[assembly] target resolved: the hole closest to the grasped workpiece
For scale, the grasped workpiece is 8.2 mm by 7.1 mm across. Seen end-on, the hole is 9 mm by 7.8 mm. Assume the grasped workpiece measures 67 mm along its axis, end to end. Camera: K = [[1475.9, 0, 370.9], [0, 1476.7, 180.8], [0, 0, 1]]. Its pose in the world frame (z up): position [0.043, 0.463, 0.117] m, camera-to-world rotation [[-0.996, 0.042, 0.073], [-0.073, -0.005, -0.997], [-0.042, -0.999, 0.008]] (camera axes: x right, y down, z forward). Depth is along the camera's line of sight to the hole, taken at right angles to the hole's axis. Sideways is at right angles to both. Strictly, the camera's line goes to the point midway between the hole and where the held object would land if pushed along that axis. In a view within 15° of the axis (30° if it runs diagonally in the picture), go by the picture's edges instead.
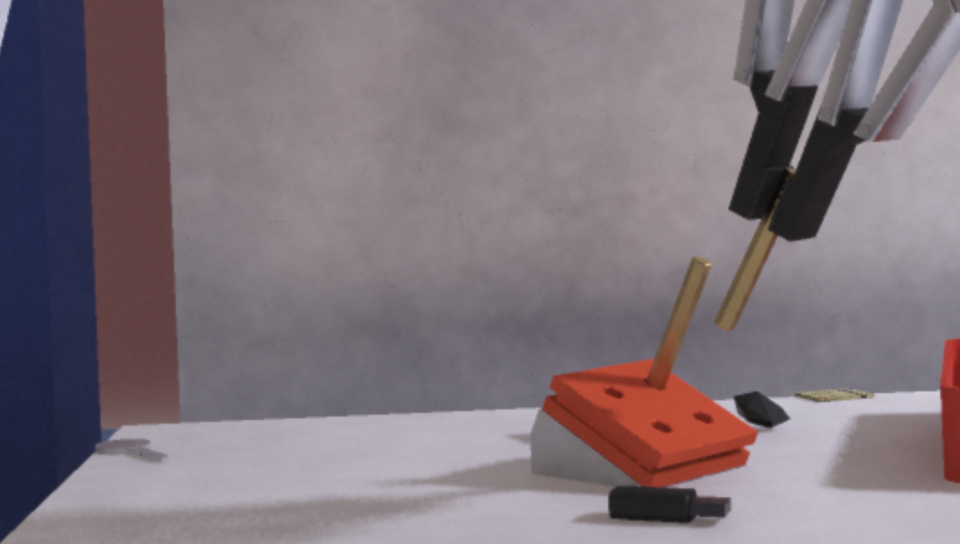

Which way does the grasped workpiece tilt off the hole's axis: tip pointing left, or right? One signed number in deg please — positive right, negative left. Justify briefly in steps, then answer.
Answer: Tip at x=723, y=326
30 mm back along its center line: x=754, y=259
If it were straight, that would be at x=750, y=257
The difference has a component of 4.7 px right
At about 2.71 px/mm, that's 4.7 / 2.71 = 1.7 mm
Its rear end leans asin(1.7 / 30) = 3° that way, so its tip points left
=> -3
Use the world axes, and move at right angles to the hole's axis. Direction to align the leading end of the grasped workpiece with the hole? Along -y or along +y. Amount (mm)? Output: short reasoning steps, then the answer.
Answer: Move right ≈ 5.2 mm, along [-0.90, 0.19, -0.39]
Move farther from the camera ≈ 7.5 mm, along [-0.29, -0.93, 0.22]
y: 5.2 × 0.19 + 7.5 × -0.93 = -6.0 mm
=> -y, 6.0 mm
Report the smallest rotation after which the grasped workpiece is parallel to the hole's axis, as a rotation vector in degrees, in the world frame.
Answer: [0, 3, -1]
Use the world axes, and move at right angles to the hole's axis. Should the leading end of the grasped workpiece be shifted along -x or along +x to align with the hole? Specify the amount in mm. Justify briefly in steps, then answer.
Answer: Move right ≈ 5.2 mm, along [-0.90, 0.19, -0.39]
Move farther from the camera ≈ 7.5 mm, along [-0.29, -0.93, 0.22]
x: 5.2 × -0.9 + 7.5 × -0.29 = -6.9 mm
=> -x, 6.9 mm
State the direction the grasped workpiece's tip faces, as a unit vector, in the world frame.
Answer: [0.38, -0.31, -0.87]
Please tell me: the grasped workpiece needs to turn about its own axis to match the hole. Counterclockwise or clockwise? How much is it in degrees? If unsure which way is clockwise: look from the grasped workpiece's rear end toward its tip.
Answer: Can't tell exactly from this view: probably between 33 degrees clockwise and 5 degrees counterclockwise. I'd look again from closer, or from another side.
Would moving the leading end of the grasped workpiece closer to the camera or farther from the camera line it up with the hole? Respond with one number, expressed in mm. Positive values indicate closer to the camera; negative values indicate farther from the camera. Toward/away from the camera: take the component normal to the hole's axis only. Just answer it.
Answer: -7.5
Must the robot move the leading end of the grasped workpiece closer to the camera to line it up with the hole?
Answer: No
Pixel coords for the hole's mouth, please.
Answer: x=702, y=416
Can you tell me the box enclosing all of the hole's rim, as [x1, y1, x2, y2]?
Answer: [692, 411, 713, 422]
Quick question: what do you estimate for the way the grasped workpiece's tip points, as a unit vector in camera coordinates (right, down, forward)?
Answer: [-0.32, 0.89, 0.33]
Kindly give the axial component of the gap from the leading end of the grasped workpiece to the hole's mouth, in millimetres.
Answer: 41.9 mm
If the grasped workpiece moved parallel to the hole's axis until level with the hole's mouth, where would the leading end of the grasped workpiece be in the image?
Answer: x=687, y=418
